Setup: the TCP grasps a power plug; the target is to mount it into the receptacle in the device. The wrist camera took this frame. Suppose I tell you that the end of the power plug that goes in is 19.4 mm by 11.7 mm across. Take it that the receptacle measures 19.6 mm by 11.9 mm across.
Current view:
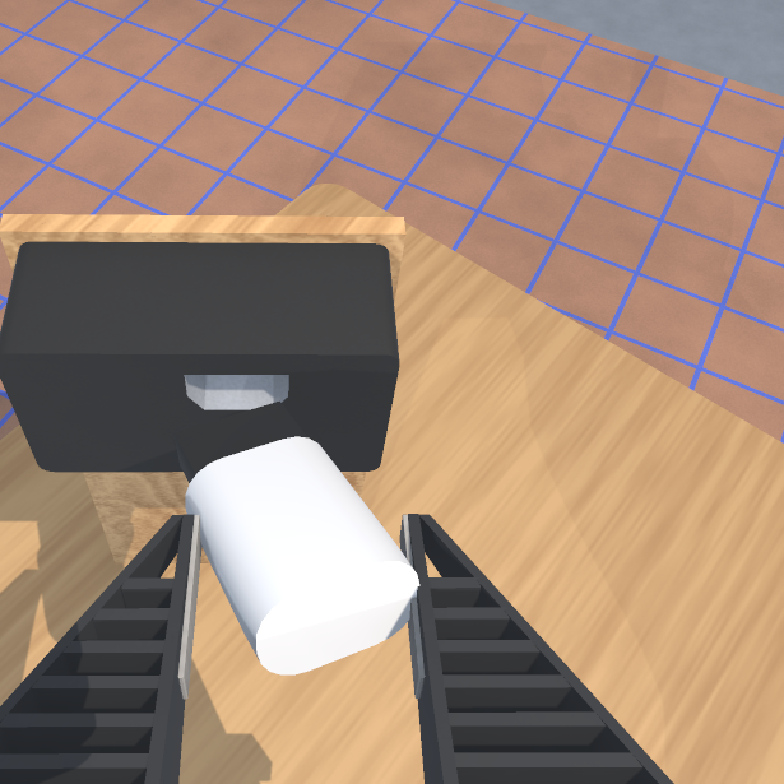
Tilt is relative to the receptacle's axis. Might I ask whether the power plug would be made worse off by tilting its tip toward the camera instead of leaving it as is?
No

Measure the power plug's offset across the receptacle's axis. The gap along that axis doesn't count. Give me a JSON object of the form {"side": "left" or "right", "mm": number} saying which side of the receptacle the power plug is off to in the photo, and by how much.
{"side": "left", "mm": 1}

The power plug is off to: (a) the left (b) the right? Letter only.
a

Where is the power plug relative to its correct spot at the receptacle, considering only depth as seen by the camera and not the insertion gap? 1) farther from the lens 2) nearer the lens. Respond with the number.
2

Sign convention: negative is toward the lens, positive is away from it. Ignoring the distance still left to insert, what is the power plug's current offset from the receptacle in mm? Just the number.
-8

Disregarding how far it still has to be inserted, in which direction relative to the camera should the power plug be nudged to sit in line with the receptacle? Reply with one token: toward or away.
away

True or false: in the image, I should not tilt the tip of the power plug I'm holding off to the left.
True

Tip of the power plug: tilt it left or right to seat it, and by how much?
Right by 20°
